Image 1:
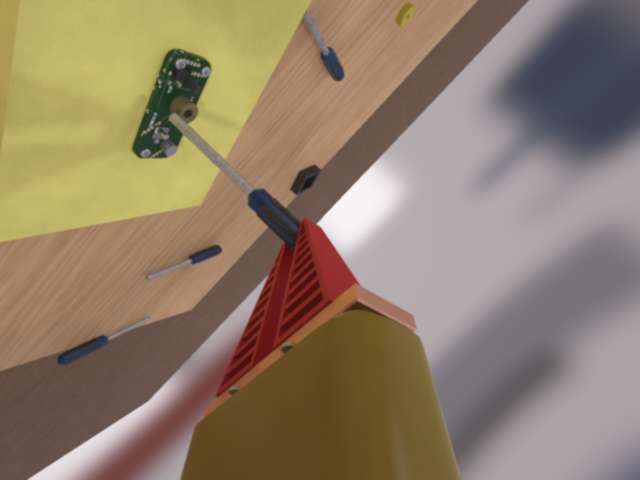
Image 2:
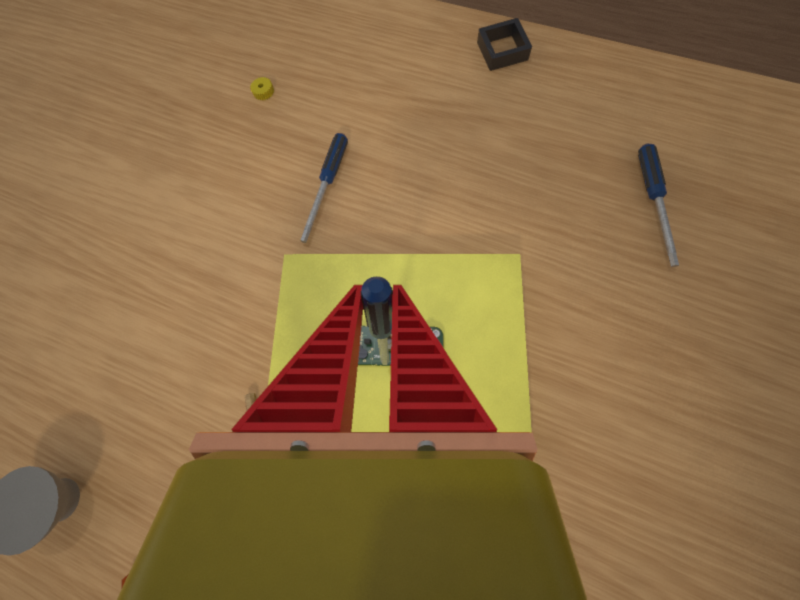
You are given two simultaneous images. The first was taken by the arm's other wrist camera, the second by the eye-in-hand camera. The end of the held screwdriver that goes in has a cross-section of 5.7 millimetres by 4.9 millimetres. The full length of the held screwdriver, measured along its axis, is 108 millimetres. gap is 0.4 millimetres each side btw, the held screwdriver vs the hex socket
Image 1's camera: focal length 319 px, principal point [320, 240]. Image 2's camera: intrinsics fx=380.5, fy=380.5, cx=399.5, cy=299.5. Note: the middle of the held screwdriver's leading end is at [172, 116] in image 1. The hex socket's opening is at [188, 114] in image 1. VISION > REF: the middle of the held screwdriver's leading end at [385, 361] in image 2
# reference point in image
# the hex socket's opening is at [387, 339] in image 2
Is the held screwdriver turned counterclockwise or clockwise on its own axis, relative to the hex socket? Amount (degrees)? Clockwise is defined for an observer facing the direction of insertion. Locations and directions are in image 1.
Unclear from this view: probably between 22° clockwise and 7° counterclockwise. A closer look or another angle would help.
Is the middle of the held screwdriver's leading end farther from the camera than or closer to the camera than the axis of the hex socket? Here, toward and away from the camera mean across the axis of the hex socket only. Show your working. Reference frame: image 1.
Image 1: tip at [172, 116], hex socket at [188, 114]
Image 2: tip at [385, 361], hex socket at [387, 339]
Let g be the gap along the axis, d the offset away from image 1's camera, and s the offset to the right in image 1
s ≈ -7.3 mm
In image 1 it looks -4.4 mm out along the axis: 0.78 g + 0.63 d + 0.01 s = -4.4
In image 2 it looks -8.7 mm across the axis (right is positive): 0.88 d - 0.48 s = -8.7
Solving: g = 5.7 mm, d = -13.9 mm
Final answer: closer
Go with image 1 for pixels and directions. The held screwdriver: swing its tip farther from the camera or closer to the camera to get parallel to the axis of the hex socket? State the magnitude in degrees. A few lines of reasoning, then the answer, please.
Tip at [172, 116]
50 mm back along its center line: [241, 182]
If it were straight, that would be at [234, 180]
The difference has a component of 7.9 px farther from the camera
At about 0.91 px/mm, that's 7.9 / 0.91 = 8.7 mm
Its rear end leans asin(8.7 / 50) = 10° that way, so its tip points closer to the camera
Final answer: 10° farther
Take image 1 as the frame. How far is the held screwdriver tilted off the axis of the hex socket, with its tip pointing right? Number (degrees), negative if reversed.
-1
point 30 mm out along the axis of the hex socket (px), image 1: [222, 148]
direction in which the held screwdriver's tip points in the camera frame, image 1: [-0.72, -0.69, -0.01]
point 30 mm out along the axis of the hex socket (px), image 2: [382, 331]
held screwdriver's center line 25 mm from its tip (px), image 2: [383, 349]
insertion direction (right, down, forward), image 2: [0.07, 0.28, 0.96]
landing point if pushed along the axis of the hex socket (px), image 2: [386, 362]
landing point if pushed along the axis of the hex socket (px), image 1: [165, 109]
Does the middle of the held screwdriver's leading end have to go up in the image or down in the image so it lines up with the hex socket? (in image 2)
up
